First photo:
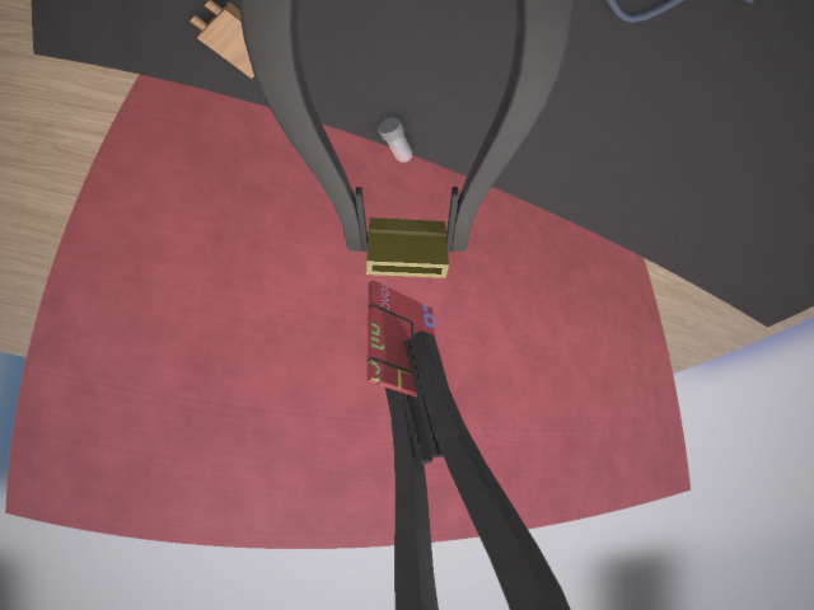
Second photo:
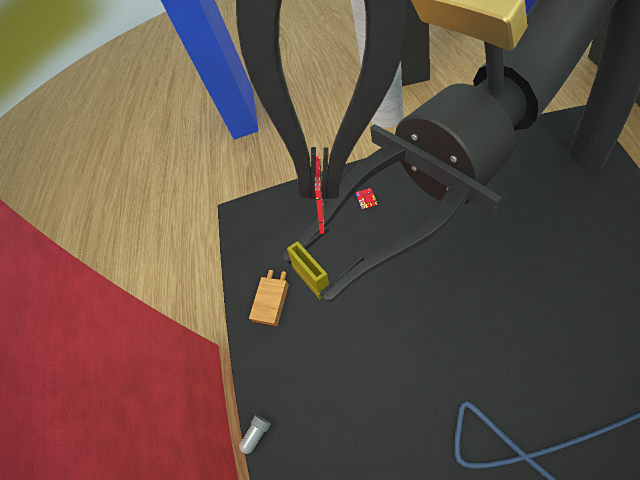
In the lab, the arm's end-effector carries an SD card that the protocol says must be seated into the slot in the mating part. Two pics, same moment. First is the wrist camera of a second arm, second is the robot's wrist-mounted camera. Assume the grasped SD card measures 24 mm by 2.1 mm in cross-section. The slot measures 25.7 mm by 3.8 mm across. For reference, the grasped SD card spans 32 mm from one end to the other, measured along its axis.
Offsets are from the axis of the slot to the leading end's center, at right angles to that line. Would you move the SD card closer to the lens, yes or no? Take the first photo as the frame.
No

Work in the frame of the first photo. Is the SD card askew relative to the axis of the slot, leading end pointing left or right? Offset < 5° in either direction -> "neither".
neither

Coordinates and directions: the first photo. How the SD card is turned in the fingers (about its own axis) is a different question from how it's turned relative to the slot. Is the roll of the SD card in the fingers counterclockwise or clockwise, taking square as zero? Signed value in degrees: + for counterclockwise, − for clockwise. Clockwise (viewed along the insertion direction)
1

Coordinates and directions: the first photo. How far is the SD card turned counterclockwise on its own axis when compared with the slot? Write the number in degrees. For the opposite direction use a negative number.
-36

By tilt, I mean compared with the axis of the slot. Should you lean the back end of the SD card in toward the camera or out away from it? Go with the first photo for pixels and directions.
away
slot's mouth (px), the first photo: [407, 269]
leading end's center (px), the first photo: [401, 296]
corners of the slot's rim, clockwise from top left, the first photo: [372, 264], [442, 268], [441, 274], [372, 271]
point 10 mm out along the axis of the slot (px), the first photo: [407, 291]
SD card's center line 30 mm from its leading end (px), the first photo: [405, 385]
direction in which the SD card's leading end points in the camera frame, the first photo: [-0.04, -0.81, 0.58]
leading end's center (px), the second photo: [321, 216]
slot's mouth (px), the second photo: [306, 260]
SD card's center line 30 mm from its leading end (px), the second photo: [318, 175]
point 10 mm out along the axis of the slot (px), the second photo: [303, 250]
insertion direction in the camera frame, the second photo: [0.11, 0.60, 0.79]
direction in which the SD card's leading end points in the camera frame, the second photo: [0.07, 0.60, 0.80]
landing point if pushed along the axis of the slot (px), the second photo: [325, 242]
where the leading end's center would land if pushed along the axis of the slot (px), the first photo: [401, 239]

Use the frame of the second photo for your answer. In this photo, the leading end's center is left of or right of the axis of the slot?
right

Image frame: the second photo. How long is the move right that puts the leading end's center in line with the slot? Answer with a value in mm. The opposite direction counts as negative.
-13.3
